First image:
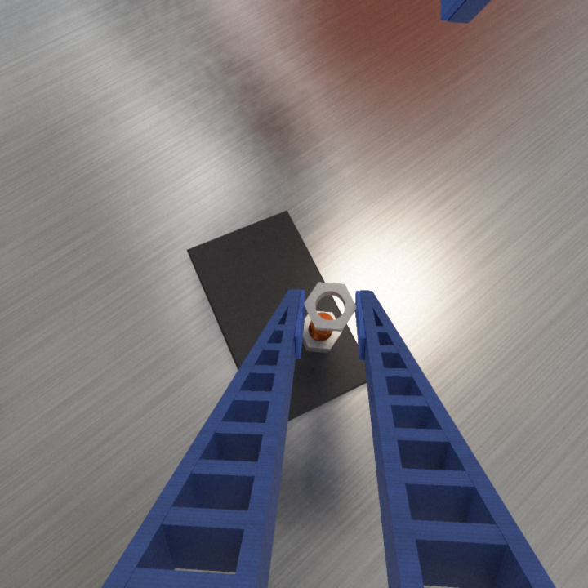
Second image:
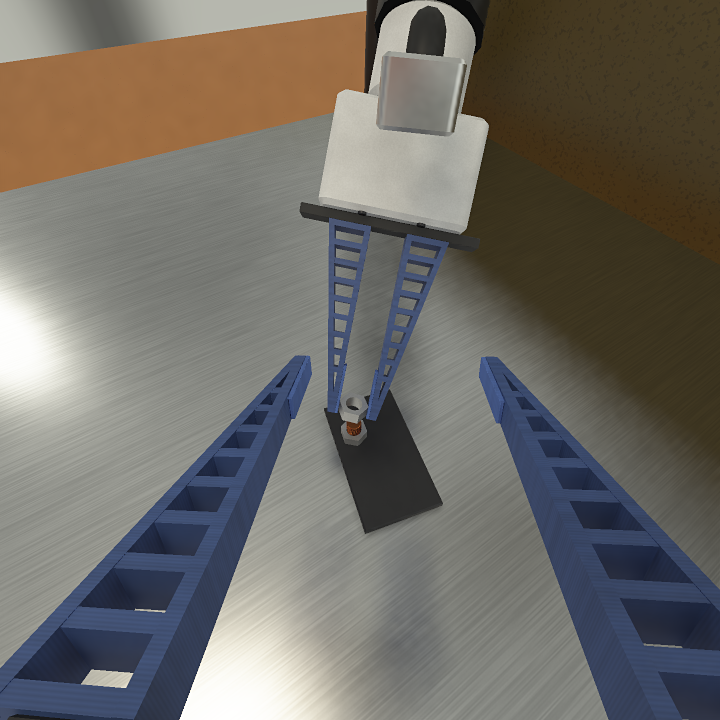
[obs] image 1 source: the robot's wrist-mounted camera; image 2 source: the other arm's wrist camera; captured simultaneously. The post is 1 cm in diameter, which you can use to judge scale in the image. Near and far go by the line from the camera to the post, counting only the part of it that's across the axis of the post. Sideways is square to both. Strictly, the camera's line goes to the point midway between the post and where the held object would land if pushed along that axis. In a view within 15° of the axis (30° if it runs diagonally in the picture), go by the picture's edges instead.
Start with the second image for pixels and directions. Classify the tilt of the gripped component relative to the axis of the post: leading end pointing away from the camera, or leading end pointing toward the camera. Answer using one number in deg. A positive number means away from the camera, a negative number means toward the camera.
-8.3
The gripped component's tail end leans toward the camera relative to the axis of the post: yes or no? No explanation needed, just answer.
no
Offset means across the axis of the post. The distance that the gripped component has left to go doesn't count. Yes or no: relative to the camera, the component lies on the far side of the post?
No
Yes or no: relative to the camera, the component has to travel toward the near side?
No
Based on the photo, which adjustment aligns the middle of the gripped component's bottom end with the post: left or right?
right
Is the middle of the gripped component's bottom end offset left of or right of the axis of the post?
left
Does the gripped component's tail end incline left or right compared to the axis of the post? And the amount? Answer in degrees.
right, 8.1 deg
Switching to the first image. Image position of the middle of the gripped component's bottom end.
x=330, y=309
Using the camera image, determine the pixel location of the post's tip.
x=322, y=323
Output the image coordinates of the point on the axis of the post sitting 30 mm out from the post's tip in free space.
x=332, y=300
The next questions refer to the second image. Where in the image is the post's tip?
x=353, y=422
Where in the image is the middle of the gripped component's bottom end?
x=352, y=412
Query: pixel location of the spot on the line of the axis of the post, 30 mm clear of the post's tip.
x=354, y=398
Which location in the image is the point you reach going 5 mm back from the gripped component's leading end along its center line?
x=353, y=407
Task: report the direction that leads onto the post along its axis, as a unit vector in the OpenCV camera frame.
[-0.02, 0.60, 0.80]
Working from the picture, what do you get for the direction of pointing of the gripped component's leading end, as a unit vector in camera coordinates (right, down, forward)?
[-0.15, 0.70, 0.69]
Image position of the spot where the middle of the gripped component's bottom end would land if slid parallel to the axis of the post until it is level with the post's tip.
x=352, y=423
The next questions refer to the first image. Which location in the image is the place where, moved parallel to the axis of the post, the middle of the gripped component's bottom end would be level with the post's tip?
x=325, y=320
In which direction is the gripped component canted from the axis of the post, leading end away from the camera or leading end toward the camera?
away
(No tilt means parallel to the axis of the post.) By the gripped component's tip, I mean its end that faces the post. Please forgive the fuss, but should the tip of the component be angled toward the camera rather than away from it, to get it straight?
Yes
